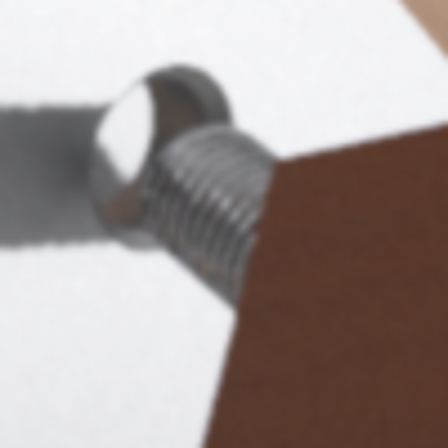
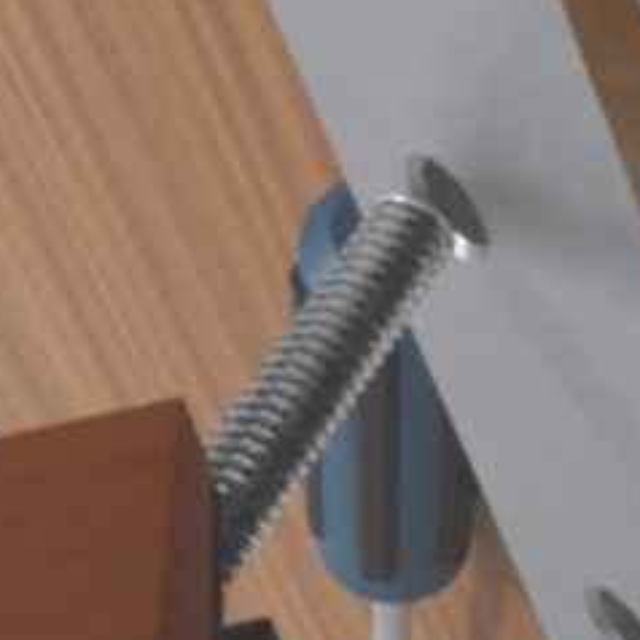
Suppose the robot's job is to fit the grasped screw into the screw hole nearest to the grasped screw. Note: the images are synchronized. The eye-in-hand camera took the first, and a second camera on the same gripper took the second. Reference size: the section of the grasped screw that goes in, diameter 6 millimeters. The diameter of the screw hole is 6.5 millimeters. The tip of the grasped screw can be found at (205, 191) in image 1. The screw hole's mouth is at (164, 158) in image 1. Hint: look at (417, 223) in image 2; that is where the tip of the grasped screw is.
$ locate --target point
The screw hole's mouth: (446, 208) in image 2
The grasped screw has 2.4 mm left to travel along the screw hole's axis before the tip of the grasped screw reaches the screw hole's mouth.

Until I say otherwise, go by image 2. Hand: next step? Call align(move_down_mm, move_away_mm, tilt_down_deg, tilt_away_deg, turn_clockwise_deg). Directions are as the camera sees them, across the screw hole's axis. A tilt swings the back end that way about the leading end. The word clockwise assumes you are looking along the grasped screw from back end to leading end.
align(0.3, 0.8, -19, 8, 0)
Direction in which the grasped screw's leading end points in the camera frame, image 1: [-0.54, -0.21, 0.82]
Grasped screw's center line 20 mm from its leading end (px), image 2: (246, 475)
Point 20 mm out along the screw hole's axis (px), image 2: (190, 384)
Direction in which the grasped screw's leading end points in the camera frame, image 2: [0.54, -0.72, 0.43]
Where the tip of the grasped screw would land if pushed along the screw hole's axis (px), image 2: (448, 202)
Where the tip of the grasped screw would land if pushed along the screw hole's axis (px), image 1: (164, 177)
